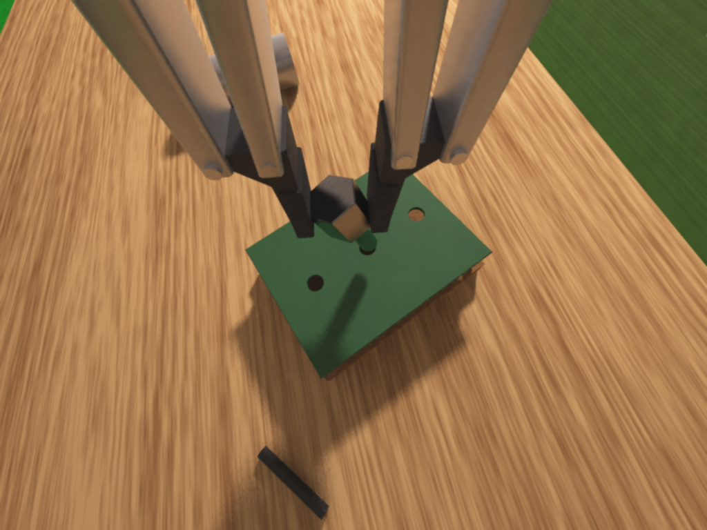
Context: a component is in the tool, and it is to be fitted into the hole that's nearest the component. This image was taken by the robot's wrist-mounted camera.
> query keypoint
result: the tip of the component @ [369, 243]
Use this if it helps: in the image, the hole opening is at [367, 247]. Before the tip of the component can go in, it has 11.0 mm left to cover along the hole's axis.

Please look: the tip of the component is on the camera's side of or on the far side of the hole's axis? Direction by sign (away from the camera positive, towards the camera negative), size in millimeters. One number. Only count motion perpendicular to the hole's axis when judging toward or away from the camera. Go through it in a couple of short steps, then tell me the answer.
Leading end at [369, 243], hole at [367, 247]
Gap along the axis ≈ 11.0 mm
Pushed straight in, it lands at [370, 251]
Its miss has a component of 4.7 px towards the camera
Scale that way ≈ 1.57 px/mm
Offset = 4.7 / 1.57 = 3.0 mm
Final answer: -3.0
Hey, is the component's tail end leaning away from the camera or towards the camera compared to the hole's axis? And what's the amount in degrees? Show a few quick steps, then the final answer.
Leading end at [369, 243]
30 mm back along its center line: [347, 218]
If it were straight, that would be at [366, 213]
The difference has a component of 0.7 px towards the camera
At about 1.98 px/mm, that's 0.7 / 1.98 = 0.4 mm
Its tail end leans asin(0.4 / 30) = 1° that way, so its leading end points away from the camera
Final answer: 1° towards
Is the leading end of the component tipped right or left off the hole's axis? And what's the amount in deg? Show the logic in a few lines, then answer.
Leading end at [369, 243]
30 mm back along its center line: [347, 218]
If it were straight, that would be at [366, 213]
The difference has a component of 19.4 px left
At about 2.29 px/mm, that's 19.4 / 2.29 = 8.5 mm
Its tail end leans asin(8.5 / 30) = 16° that way, so its leading end points right
Final answer: 16° right
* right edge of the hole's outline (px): [375, 246]
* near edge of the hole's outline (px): [368, 255]
